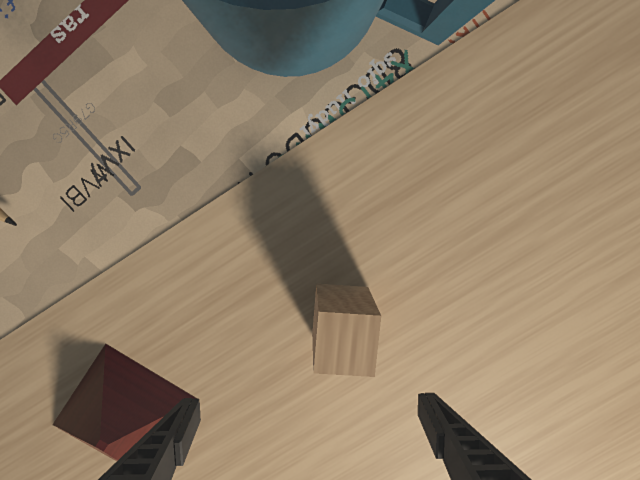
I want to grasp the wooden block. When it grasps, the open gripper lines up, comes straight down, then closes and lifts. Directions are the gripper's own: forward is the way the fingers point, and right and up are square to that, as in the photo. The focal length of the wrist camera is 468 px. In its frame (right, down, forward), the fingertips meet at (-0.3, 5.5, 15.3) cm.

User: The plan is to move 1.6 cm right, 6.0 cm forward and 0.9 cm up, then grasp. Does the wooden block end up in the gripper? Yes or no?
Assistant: Yes

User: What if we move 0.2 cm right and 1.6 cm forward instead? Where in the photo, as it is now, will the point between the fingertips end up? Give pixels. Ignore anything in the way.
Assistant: (313, 383)

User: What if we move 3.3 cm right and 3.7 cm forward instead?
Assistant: (391, 355)
